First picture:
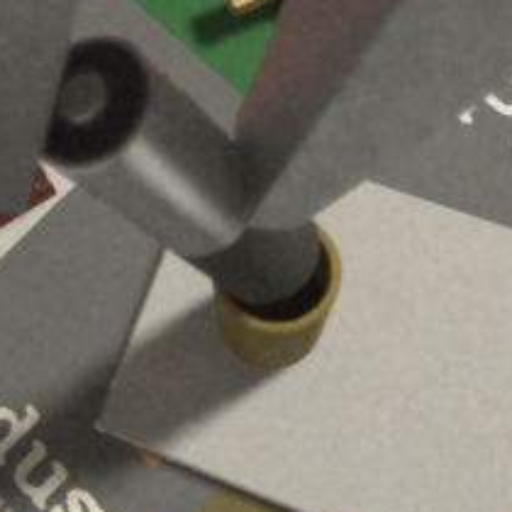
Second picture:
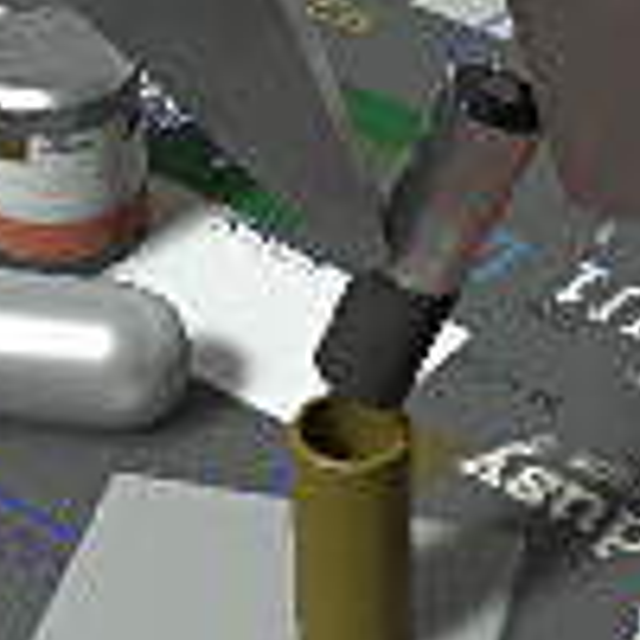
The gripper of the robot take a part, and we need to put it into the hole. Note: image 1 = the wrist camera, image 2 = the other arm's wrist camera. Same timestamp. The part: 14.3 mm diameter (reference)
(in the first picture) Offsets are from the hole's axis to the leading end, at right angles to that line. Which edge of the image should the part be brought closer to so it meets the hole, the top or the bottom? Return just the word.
bottom

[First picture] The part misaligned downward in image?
No

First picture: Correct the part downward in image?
Yes

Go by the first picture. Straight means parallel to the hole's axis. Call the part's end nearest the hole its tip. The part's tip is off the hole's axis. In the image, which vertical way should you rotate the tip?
Up

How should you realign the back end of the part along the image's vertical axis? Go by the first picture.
Tilt it down

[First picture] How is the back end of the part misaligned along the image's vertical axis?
Tilted up

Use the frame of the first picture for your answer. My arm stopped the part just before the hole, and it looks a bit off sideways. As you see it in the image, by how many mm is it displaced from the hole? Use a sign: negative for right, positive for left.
+1 mm

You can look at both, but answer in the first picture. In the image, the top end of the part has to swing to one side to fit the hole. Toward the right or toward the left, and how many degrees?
Toward the right, 20°
